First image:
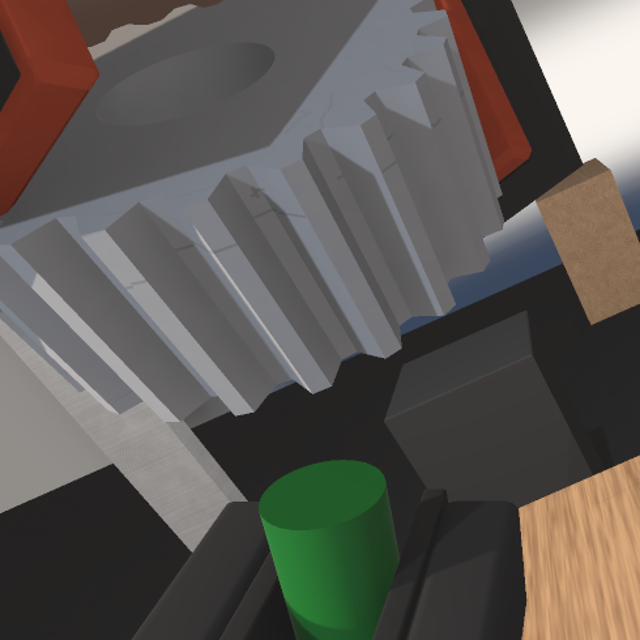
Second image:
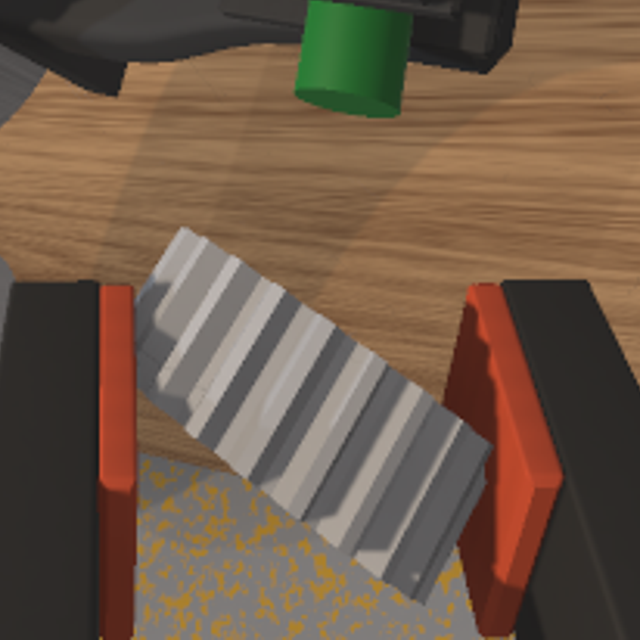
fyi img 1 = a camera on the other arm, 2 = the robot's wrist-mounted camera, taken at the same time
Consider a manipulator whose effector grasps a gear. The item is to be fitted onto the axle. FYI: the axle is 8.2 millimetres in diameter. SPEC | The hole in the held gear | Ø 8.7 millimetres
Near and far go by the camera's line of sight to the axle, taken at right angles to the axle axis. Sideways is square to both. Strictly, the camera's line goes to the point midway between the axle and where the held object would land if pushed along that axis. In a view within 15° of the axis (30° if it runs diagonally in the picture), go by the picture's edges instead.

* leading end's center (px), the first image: [290, 252]
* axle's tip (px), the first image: [323, 492]
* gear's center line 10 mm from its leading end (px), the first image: [191, 88]
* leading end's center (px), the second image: [331, 336]
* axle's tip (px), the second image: [346, 103]
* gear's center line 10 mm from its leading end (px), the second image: [257, 465]
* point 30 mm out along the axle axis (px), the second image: [278, 540]
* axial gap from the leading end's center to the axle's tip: 17 mm
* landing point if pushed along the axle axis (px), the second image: [365, 108]
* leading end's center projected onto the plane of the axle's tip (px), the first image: [340, 481]
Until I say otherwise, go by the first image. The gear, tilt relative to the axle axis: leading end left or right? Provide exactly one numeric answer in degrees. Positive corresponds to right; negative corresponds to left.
17
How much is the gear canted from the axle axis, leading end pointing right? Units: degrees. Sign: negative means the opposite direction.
17
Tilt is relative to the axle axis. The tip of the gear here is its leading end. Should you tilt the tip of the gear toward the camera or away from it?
toward
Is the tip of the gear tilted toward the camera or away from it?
away
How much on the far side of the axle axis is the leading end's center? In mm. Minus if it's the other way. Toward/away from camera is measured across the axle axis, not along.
1
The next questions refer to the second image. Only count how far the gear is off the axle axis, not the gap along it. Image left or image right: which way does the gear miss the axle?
Image right
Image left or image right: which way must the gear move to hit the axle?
Image left
